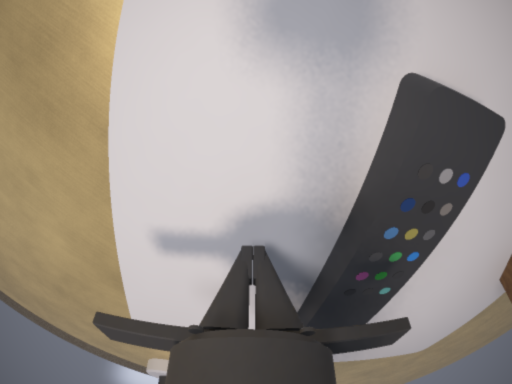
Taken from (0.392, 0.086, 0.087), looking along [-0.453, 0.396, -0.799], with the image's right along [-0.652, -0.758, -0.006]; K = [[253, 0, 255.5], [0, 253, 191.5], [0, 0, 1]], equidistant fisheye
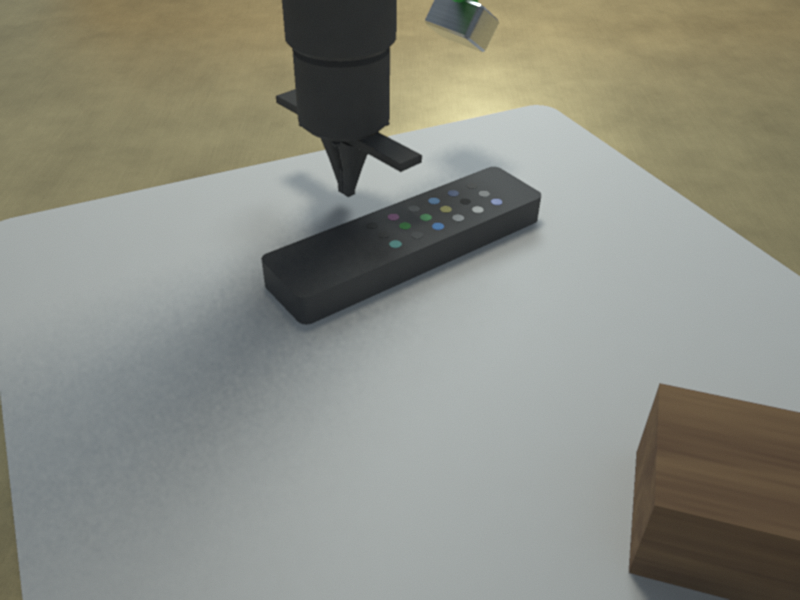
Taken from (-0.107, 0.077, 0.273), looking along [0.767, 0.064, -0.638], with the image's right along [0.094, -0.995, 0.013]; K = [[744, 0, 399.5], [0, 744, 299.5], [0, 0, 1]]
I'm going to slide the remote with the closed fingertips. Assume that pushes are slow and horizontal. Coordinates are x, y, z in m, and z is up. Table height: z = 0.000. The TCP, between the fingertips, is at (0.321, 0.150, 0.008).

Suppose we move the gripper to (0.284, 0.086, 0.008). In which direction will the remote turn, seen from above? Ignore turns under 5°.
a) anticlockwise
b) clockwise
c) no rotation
b

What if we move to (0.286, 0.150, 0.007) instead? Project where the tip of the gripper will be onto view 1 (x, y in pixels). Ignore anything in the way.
(293, 278)

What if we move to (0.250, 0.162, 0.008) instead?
(309, 305)
